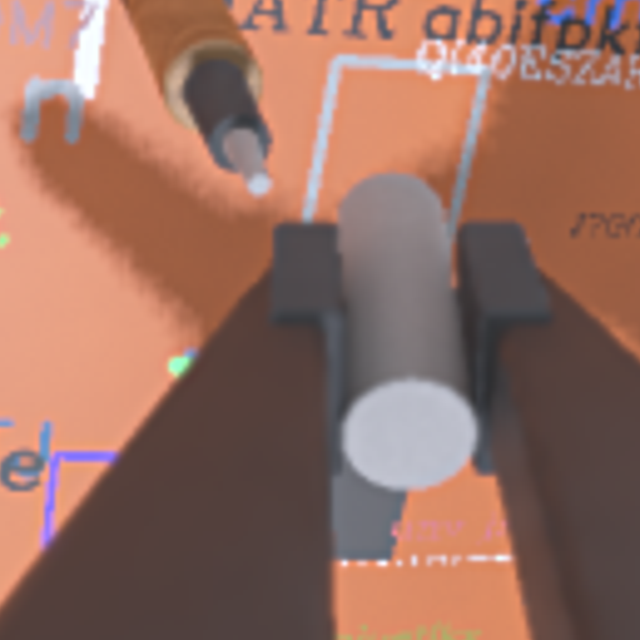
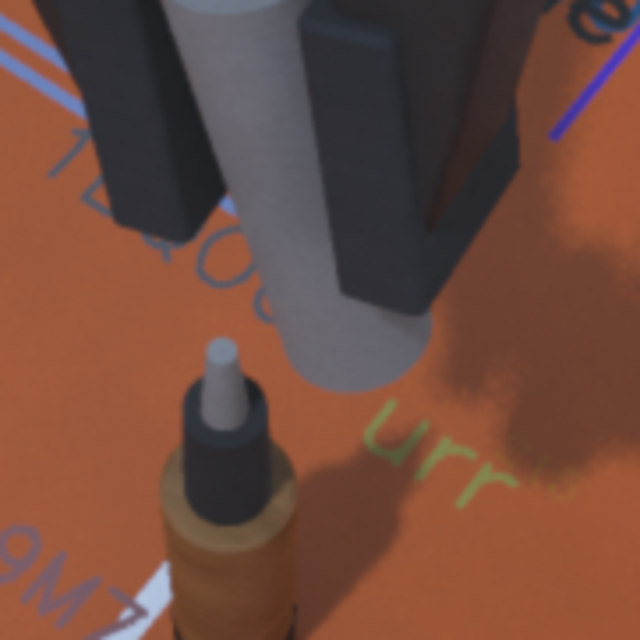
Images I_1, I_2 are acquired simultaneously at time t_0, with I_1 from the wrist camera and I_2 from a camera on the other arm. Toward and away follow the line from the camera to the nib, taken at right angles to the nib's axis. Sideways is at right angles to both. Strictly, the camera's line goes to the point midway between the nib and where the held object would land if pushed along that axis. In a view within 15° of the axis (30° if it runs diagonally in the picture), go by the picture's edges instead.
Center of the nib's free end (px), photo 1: (260, 184)
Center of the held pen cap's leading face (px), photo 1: (390, 219)
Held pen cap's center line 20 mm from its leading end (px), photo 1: (399, 316)
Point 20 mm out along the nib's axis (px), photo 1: (302, 274)
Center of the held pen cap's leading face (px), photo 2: (357, 331)
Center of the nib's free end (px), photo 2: (222, 351)
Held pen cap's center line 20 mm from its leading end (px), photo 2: (306, 159)
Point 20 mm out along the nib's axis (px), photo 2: (216, 221)
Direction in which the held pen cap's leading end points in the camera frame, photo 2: [0.20, 0.60, 0.78]
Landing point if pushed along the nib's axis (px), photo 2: (352, 403)
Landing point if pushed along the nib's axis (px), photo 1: (360, 168)
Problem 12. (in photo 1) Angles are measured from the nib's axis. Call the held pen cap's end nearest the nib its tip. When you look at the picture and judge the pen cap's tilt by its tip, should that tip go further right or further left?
The tip should go further left.
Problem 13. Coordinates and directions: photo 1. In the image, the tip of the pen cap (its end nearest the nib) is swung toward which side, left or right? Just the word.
right
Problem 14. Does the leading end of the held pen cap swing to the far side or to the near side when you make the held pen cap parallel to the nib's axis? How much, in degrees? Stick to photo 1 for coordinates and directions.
7° to the near side
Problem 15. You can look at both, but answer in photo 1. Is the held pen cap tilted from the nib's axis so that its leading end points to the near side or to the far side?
Far side
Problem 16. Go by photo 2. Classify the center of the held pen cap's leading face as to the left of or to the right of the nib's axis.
Right
